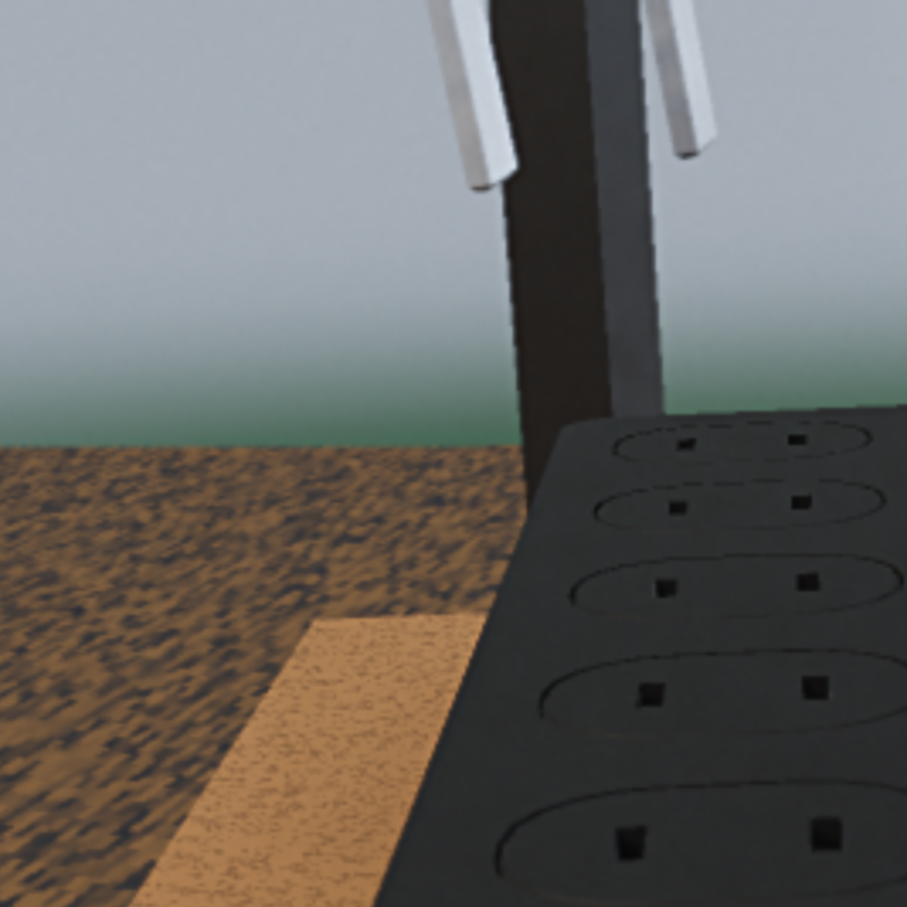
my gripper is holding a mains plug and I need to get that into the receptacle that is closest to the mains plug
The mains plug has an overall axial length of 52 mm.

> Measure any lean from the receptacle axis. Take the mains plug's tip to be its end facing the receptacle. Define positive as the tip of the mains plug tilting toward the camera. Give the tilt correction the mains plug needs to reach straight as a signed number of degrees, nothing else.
3
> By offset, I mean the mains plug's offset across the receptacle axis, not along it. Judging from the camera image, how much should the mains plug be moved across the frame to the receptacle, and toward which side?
5.7 mm toward the right
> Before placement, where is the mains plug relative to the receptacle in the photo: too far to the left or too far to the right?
It's too far to the left.
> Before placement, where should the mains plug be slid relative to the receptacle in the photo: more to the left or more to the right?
It should be slid more to the right.
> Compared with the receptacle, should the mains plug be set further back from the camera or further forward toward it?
Further forward
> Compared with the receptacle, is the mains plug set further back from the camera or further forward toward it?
Further back
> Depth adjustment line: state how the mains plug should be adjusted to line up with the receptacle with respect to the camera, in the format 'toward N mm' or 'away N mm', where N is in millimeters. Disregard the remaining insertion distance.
toward 2.7 mm
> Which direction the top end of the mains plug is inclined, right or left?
It is inclined to the left.
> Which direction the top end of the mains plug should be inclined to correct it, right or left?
It should be inclined to the right.
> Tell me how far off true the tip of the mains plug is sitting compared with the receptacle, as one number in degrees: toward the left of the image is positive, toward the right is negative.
-8°
